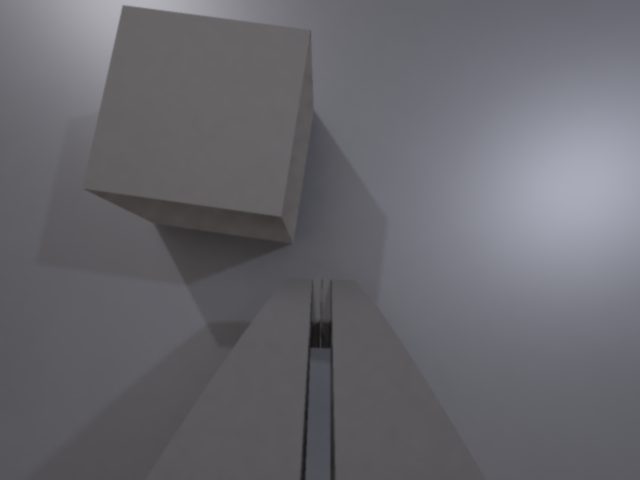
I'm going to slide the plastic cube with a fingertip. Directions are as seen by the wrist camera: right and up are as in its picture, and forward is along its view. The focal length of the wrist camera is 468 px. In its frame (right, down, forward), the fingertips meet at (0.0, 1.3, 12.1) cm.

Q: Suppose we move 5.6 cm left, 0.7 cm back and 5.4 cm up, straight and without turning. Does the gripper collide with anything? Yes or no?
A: Yes

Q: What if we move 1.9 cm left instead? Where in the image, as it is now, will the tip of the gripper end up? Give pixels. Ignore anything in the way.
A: (250, 291)
